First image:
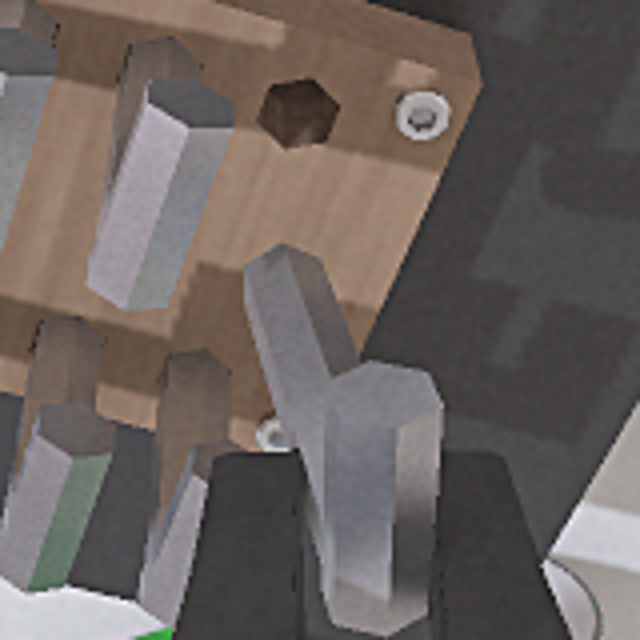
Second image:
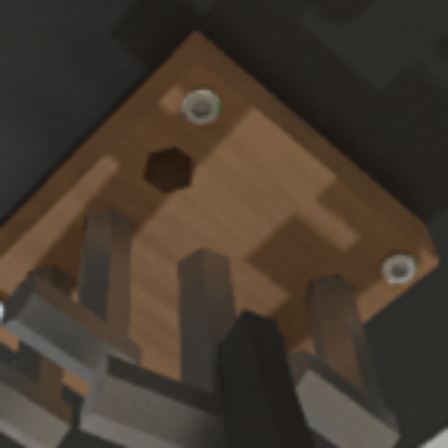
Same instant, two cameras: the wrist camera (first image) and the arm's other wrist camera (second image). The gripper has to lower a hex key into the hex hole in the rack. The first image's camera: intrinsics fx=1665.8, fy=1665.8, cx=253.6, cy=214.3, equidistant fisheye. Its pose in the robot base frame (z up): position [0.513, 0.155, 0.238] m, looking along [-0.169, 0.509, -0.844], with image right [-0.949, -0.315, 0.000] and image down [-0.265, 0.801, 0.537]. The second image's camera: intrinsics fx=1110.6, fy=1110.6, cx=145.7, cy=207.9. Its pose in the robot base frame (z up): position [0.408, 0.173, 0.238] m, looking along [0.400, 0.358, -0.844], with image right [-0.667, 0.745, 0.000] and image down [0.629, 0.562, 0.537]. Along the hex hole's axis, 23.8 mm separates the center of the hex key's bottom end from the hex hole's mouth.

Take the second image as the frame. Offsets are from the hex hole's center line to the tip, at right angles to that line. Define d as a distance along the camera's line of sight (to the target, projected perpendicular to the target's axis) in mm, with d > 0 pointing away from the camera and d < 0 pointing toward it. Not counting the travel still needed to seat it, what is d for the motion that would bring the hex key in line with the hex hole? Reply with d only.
-5

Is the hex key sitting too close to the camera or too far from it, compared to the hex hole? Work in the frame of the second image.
Too far

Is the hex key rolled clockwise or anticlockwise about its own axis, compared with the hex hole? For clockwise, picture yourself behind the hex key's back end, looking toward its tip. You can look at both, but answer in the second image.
Anticlockwise

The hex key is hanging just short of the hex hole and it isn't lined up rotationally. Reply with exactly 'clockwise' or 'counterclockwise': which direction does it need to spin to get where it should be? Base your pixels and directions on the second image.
clockwise

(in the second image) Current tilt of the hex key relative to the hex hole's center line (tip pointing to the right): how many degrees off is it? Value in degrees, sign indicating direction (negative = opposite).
0

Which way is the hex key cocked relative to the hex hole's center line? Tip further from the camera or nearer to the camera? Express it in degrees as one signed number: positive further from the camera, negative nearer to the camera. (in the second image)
10

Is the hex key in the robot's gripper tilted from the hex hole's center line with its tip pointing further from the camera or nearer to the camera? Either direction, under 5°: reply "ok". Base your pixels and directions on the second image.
Further
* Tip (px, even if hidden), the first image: [281, 279]
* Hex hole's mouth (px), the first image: [298, 114]
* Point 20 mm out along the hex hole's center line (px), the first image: [303, 206]
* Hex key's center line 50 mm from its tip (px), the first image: [386, 584]
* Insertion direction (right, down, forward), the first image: [0.00, -0.54, 0.84]
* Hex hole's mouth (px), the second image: [169, 170]
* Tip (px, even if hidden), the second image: [204, 271]
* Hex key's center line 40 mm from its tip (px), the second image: [215, 409]
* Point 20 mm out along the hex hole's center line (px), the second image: [171, 234]
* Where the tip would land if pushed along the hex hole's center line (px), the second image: [198, 193]
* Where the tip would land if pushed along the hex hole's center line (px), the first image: [278, 163]
